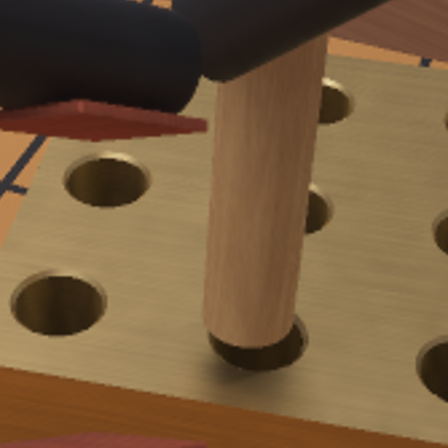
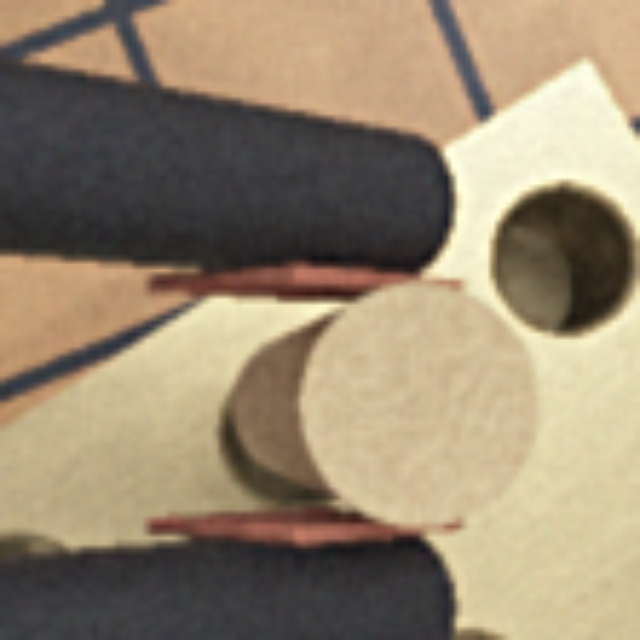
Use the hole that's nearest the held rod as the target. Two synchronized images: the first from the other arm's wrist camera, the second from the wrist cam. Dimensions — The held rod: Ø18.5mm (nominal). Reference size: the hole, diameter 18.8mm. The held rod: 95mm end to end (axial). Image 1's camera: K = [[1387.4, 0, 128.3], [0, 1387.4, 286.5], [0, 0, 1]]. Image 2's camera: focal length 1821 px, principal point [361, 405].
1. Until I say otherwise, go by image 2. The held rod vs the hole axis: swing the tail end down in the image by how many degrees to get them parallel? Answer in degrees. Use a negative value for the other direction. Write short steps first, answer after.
Tip at [304, 405]
50 mm back along its center line: [351, 405]
If it were straight, that would be at [341, 387]
The difference has a component of 17.8 px down in the image
At about 10.02 px/mm, that's 17.8 / 10.02 = 1.8 mm
Its tail end leans asin(1.8 / 50) = 2° that way, so its tip points up in the image
Answer: -2
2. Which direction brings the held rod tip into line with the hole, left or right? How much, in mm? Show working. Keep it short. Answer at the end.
Tip at [304, 405], hole at [296, 432]
Gap along the axis ≈ 7.4 mm
Pushed straight in, it lands at [300, 407]
Its miss has a component of 3.6 px right
Scale that way ≈ 7.57 px/mm
Offset = 3.6 / 7.57 = 0.5 mm
Answer: 0.5 mm left
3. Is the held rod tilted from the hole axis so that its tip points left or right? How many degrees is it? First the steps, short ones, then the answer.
Tip at [304, 405]
50 mm back along its center line: [351, 405]
If it were straight, that would be at [341, 387]
The difference has a component of 9.8 px right
At about 9.89 px/mm, that's 9.8 / 9.89 = 1.0 mm
Its tail end leans asin(1.0 / 50) = 1° that way, so its tip points left
Answer: 1° left
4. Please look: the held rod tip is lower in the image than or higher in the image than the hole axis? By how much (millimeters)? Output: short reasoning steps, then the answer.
Tip at [304, 405], hole at [296, 432]
Gap along the axis ≈ 7.4 mm
Pushed straight in, it lands at [300, 407]
Its miss has a component of 25.5 px up in the image
Scale that way ≈ 7.65 px/mm
Offset = 25.5 / 7.65 = 3.3 mm
Answer: 3.3 mm higher
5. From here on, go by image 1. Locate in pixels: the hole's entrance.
[258, 335]
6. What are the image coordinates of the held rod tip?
[247, 316]
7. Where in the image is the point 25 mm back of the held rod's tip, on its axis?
[257, 219]
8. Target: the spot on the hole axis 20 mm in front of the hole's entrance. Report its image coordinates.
[264, 263]
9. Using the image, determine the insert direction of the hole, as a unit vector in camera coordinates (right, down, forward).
[0.00, 0.73, 0.68]
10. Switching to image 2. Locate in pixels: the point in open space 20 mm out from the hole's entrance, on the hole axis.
[308, 429]
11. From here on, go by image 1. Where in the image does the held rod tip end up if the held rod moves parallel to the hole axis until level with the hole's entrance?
[245, 341]
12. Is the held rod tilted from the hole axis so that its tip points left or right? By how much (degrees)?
0°
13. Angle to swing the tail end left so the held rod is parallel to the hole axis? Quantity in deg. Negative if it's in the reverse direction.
0
